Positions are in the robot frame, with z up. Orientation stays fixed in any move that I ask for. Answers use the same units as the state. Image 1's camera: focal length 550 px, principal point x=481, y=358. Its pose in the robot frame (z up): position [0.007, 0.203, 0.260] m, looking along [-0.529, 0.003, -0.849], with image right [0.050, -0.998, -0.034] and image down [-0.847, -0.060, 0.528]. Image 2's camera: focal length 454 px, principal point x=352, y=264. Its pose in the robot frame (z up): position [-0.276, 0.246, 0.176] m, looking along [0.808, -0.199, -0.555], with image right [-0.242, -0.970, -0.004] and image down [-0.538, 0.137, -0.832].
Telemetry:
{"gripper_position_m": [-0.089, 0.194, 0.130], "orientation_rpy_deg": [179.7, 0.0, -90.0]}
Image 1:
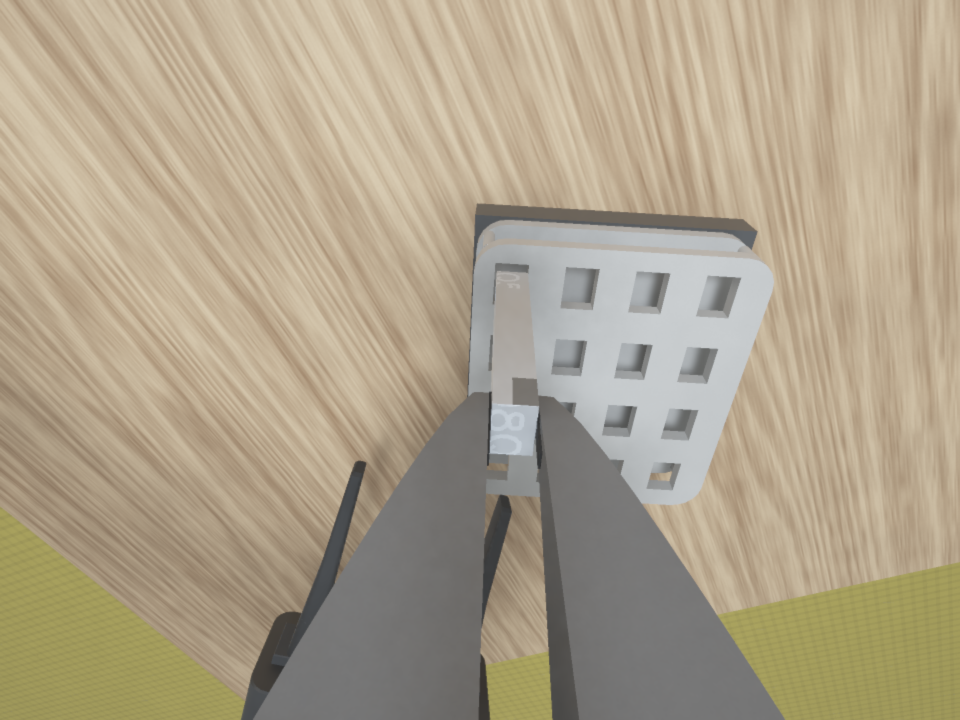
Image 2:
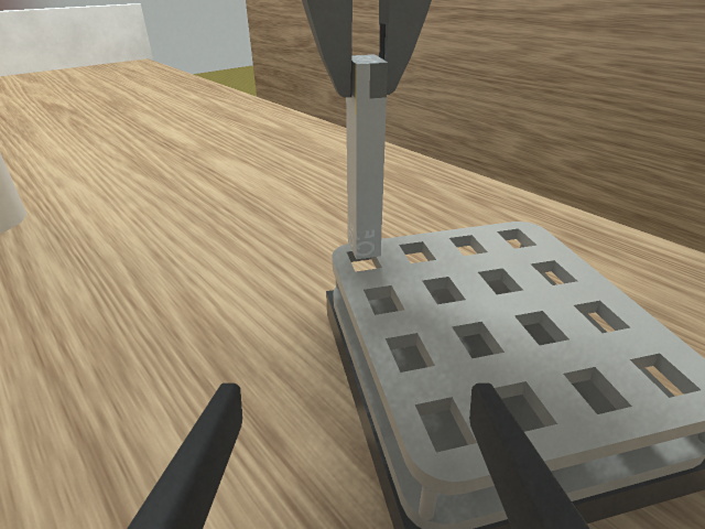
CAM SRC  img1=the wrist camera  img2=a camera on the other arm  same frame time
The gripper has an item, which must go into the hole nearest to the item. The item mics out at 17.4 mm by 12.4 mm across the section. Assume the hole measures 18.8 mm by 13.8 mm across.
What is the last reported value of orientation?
[179.7, 0.0, -90.0]

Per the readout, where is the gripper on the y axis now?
0.194 m
